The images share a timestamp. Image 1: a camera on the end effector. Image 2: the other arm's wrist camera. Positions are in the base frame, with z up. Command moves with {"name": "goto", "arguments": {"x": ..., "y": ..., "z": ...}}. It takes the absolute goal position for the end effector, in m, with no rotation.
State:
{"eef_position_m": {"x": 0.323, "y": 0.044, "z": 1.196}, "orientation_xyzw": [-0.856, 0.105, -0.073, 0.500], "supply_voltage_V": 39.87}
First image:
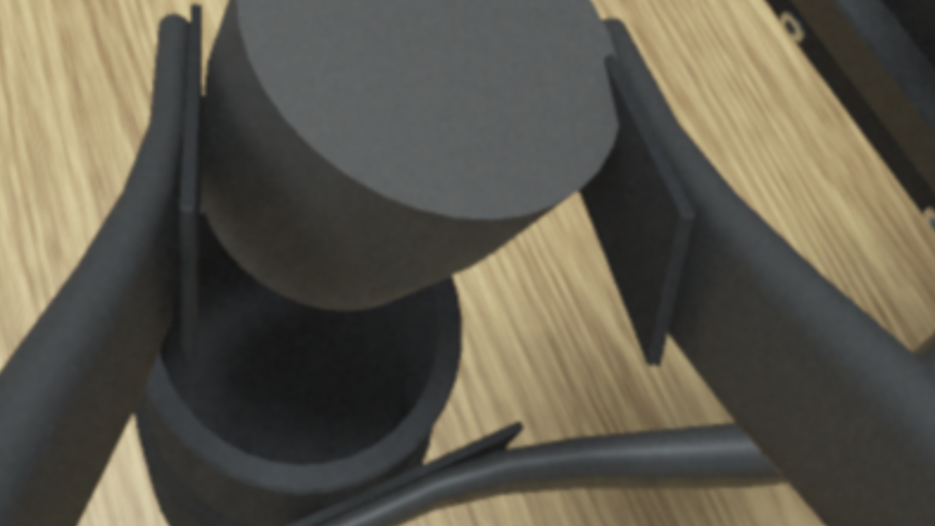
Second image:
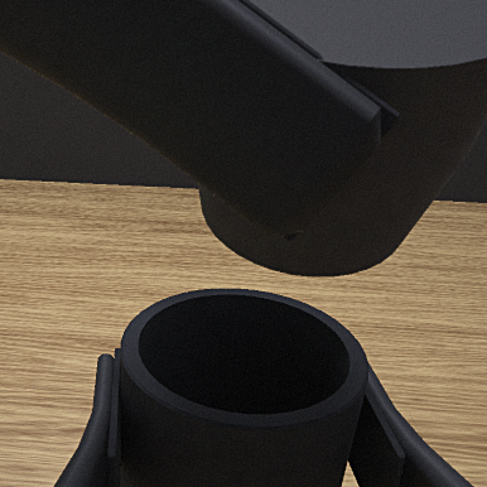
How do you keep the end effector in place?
{"name": "goto", "arguments": {"x": 0.323, "y": 0.044, "z": 1.196}}

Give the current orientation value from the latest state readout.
[-0.856, 0.105, -0.073, 0.500]
